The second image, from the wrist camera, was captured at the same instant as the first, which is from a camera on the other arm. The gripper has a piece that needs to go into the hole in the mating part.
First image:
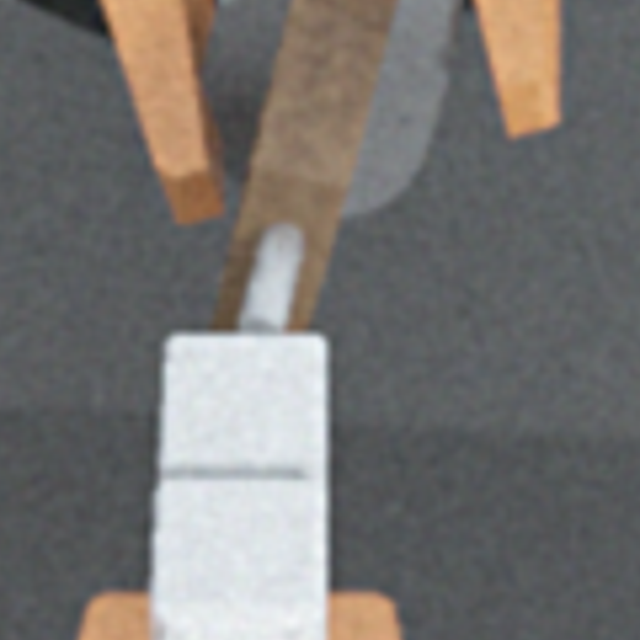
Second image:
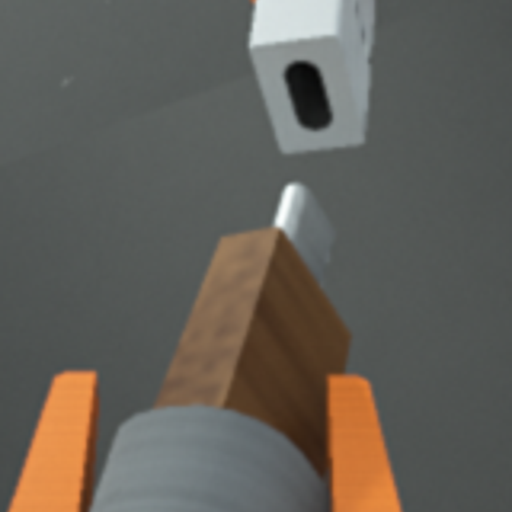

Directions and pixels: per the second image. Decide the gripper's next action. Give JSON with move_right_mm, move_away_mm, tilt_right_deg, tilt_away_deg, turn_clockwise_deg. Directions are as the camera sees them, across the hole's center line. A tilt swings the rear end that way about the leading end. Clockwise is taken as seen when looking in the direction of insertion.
{"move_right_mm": -1.3, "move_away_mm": -4.0, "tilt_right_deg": 7, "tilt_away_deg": -2, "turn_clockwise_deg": 13}

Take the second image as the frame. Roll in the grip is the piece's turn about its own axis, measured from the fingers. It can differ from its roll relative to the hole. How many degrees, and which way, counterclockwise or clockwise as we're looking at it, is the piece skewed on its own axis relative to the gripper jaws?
28 degrees counterclockwise

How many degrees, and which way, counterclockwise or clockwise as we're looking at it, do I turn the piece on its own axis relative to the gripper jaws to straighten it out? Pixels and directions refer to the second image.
28 degrees clockwise
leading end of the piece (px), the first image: (251, 365)
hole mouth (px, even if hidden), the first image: (248, 433)
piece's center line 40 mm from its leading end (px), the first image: (334, 31)
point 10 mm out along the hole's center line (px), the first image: (250, 329)
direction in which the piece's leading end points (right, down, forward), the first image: [-0.14, 0.70, -0.70]
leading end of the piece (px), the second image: (309, 211)
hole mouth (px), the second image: (308, 96)
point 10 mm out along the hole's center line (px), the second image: (301, 165)
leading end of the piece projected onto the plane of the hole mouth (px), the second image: (318, 128)
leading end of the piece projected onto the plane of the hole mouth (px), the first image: (248, 489)

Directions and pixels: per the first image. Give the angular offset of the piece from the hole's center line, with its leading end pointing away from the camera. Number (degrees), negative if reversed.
0
